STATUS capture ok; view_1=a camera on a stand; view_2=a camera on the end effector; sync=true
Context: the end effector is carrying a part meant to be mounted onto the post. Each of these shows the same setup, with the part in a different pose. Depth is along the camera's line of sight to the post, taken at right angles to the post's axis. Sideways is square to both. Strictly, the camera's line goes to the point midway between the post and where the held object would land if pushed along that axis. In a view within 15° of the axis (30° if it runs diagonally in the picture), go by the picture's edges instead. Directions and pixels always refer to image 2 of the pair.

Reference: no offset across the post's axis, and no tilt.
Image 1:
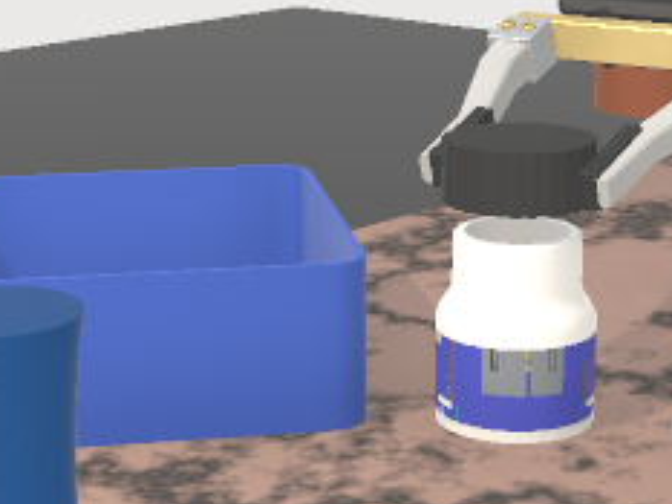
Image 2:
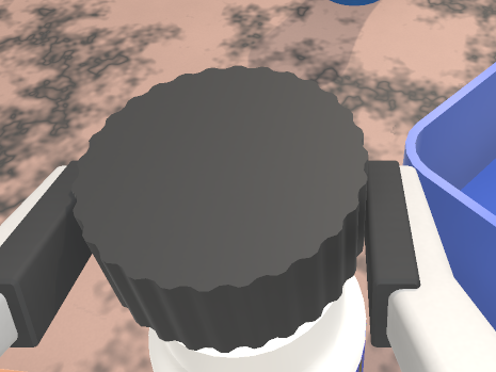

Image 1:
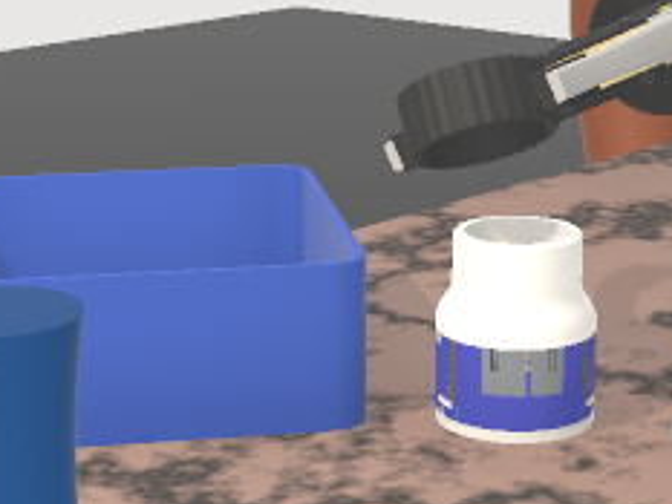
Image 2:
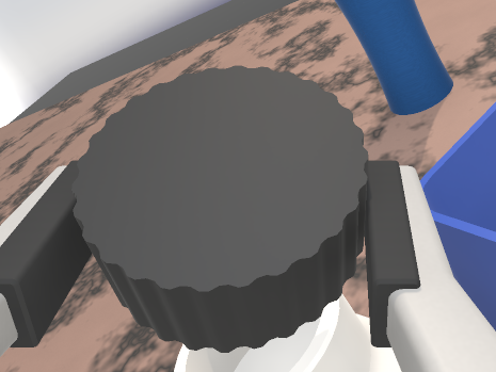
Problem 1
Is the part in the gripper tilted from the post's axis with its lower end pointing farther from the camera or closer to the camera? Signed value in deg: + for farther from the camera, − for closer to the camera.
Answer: 29
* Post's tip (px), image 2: [253, 332]
